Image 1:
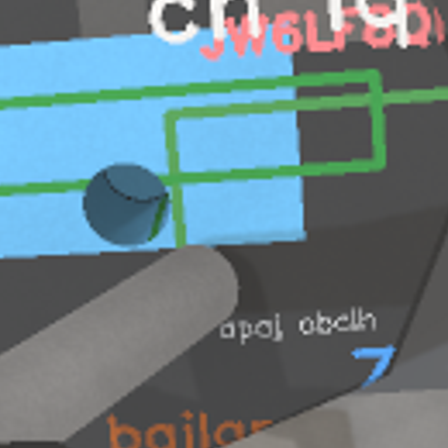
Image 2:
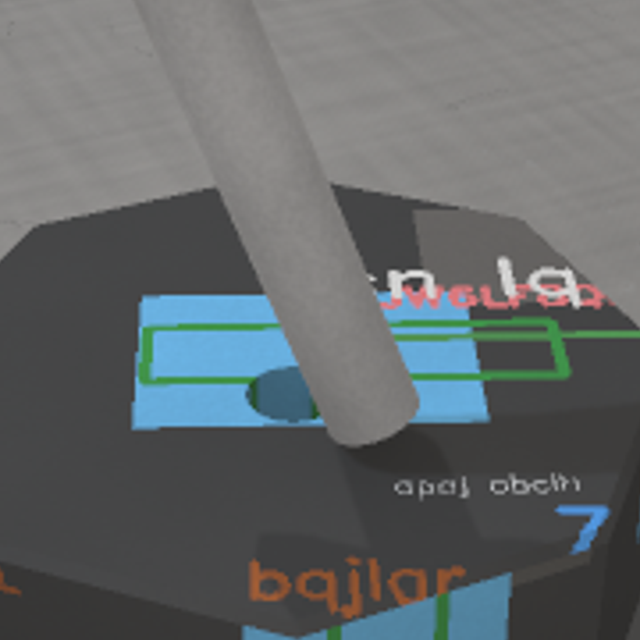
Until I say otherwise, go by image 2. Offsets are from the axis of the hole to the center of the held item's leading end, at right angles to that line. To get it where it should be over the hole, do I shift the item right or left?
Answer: left
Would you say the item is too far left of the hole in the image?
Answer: No
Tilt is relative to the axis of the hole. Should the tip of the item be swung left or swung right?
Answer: It should be swung left.
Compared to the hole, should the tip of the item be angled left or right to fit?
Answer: Left.
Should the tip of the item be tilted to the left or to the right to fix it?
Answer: The tip should be tilted to the left.
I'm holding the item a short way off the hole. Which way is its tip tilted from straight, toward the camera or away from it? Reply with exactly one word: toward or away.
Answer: toward
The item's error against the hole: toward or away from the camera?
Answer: Toward
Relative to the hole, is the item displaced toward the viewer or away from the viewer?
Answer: Toward the viewer
